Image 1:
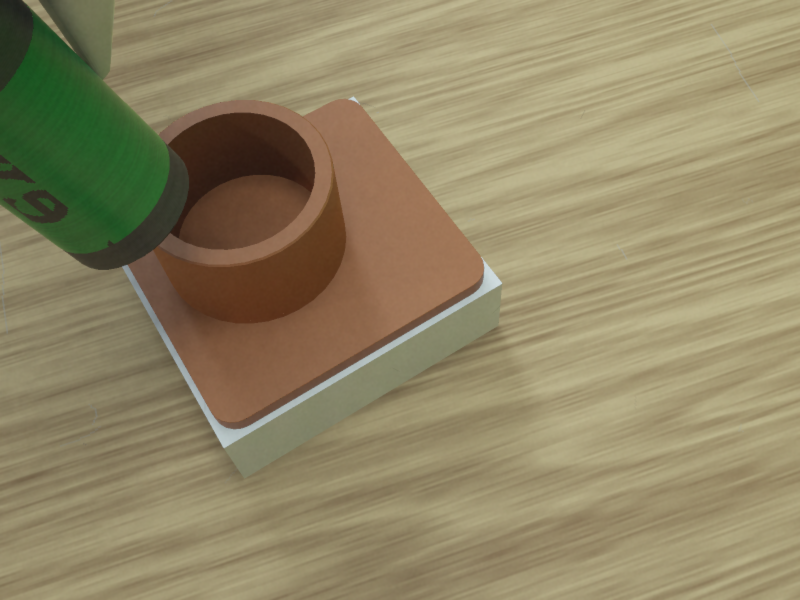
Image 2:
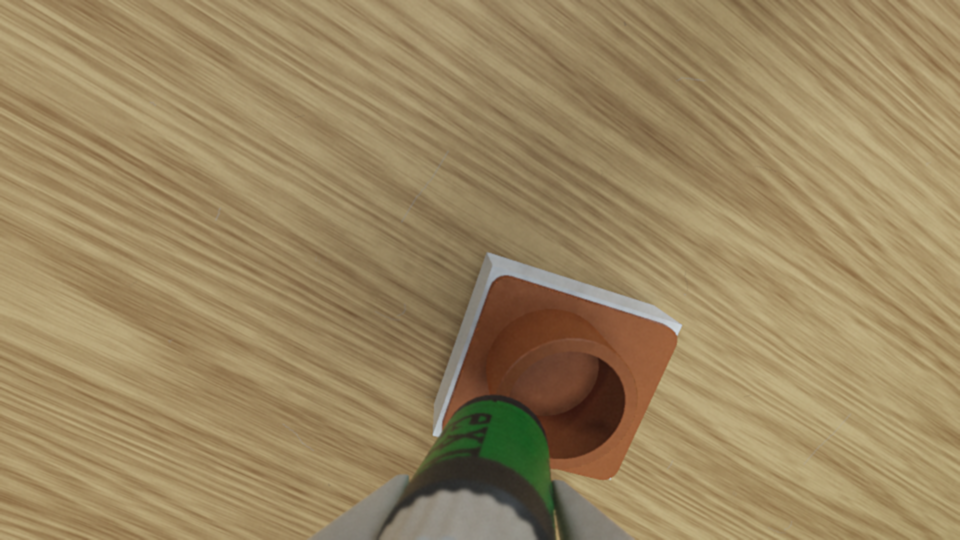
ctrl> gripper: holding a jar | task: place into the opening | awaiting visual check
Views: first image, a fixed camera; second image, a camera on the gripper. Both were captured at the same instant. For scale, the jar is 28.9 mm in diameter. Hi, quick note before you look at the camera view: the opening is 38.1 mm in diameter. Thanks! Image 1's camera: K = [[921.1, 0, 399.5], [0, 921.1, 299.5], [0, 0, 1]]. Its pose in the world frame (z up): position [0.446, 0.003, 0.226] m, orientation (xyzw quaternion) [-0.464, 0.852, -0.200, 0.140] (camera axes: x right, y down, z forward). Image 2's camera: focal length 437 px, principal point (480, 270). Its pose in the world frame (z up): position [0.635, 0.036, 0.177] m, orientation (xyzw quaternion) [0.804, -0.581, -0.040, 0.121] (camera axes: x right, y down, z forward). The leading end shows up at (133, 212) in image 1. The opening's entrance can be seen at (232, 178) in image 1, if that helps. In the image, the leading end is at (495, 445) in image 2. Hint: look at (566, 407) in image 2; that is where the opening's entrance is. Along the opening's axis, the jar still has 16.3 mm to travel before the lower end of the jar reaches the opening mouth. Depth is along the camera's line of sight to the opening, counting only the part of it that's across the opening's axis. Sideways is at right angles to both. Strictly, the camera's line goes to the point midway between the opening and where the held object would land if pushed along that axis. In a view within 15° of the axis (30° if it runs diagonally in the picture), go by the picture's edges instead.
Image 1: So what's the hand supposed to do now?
Tilt the jar's rear end 17.2° right and 10.0° to the near side, pivoting on its leading end. Move the jar 21.9 mm right and 11.1 mm to the far side. Then guide it straight in.
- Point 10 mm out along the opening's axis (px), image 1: (222, 151)
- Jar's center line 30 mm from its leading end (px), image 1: (28, 122)
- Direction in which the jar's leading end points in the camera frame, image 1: [0.39, 0.45, 0.80]
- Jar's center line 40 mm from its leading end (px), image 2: (476, 523)
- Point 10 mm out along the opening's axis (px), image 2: (575, 425)
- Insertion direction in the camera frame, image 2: [-0.08, -0.24, 0.97]
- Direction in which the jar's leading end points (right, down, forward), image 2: [0.12, 0.04, 0.99]
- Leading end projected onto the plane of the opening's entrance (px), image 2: (489, 412)
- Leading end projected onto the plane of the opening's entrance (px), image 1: (156, 253)
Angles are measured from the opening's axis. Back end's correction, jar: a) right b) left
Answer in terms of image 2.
a
